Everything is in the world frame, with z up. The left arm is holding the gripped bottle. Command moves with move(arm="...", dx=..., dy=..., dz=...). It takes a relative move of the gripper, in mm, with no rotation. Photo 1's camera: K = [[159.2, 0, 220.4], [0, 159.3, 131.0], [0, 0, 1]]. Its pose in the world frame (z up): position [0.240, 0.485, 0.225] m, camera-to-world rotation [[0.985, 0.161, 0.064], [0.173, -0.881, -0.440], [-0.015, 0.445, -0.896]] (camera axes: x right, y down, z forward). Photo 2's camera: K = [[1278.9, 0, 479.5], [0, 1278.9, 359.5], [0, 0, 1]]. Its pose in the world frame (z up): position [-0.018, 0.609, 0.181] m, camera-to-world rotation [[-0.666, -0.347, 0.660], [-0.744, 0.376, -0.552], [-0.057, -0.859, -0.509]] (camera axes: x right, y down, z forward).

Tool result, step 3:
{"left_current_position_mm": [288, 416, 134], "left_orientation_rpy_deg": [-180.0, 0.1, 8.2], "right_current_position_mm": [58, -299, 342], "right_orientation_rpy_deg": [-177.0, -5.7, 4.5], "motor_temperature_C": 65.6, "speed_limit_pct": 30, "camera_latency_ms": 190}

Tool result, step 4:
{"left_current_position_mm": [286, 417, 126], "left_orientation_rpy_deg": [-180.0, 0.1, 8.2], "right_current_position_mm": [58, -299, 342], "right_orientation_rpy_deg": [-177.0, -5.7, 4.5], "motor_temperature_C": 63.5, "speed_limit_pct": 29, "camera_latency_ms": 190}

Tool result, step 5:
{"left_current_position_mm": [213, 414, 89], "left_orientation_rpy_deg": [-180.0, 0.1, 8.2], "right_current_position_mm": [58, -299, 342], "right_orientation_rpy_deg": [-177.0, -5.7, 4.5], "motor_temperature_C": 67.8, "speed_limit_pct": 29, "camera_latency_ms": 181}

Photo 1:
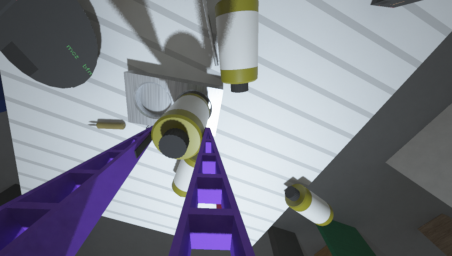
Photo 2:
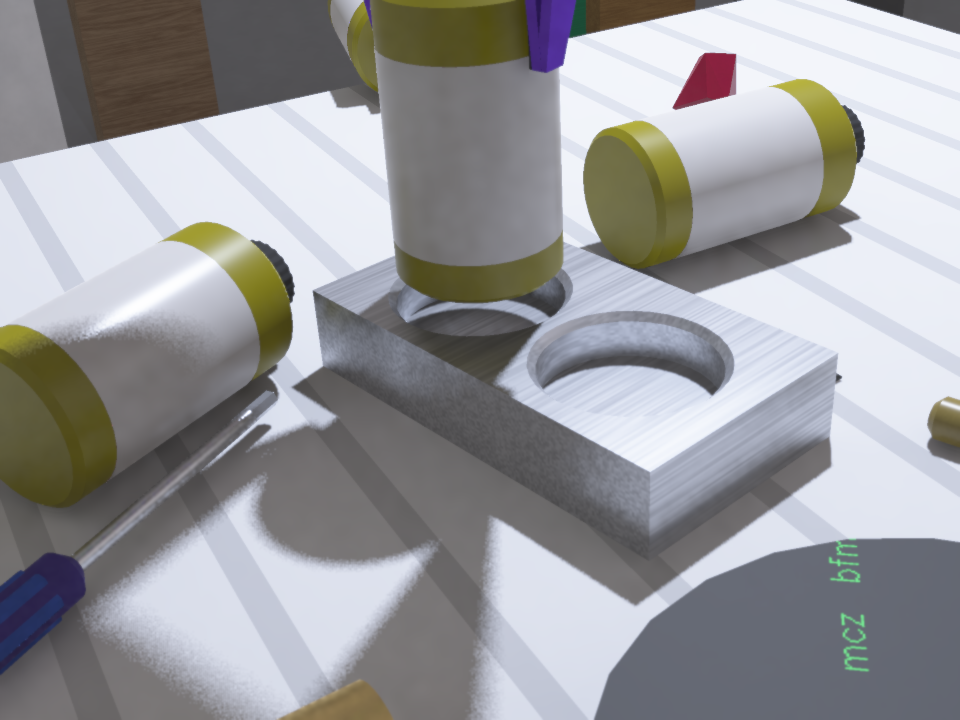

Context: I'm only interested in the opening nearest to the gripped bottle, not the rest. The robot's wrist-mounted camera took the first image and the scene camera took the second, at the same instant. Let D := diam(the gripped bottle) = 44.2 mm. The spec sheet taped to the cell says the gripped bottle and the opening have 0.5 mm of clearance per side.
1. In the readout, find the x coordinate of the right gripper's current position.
58
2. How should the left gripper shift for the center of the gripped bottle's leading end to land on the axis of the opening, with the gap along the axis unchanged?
move(arm="left", dx=0, dy=0, dz=0)
